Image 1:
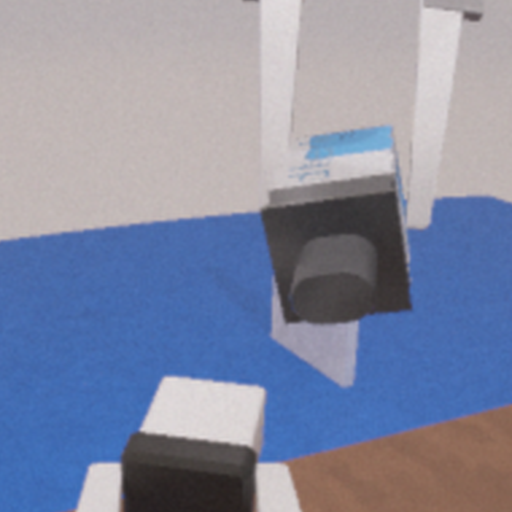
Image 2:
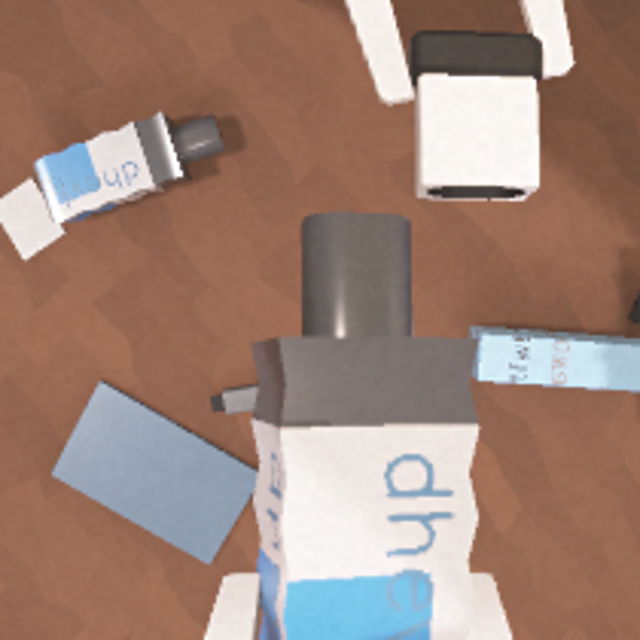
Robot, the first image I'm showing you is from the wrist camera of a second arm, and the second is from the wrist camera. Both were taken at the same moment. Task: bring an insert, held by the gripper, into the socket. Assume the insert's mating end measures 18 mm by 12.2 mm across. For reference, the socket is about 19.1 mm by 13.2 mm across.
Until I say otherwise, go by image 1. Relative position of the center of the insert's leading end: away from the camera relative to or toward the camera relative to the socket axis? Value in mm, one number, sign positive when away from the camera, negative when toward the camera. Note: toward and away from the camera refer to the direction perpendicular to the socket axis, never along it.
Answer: -29
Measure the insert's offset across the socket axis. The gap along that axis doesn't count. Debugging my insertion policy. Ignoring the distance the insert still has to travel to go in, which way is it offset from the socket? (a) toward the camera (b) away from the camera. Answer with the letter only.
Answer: a
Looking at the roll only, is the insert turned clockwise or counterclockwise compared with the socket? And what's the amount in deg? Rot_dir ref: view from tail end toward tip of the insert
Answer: Clockwise, 14°
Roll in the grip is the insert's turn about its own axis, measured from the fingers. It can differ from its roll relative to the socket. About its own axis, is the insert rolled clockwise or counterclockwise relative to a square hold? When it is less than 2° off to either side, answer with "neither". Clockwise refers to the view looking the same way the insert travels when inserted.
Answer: Clockwise
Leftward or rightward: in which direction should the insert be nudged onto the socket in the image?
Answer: Leftward
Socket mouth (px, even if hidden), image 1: [213, 412]
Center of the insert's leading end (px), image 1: [332, 299]
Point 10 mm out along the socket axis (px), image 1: [221, 387]
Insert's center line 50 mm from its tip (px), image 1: [344, 213]
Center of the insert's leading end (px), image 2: [356, 218]
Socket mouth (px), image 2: [476, 192]
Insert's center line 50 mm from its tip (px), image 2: [358, 524]
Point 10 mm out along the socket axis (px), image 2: [477, 243]
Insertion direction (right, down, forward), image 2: [-0.01, -0.99, -0.15]
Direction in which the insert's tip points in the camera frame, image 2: [-0.01, -0.99, -0.15]
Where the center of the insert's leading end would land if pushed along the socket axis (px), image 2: [355, 162]
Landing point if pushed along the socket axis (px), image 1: [329, 320]
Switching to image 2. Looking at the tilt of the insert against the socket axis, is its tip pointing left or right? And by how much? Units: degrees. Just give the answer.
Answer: 0°
